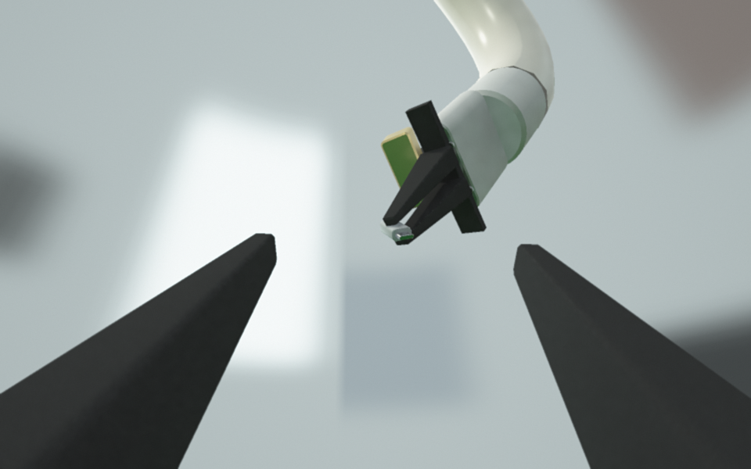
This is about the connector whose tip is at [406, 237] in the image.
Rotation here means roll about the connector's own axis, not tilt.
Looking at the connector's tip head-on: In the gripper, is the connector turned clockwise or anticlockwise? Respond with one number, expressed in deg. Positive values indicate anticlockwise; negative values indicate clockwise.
-24.3
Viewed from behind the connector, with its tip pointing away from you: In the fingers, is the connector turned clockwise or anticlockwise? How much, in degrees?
Anticlockwise, 24.3°
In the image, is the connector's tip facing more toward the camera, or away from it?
Toward
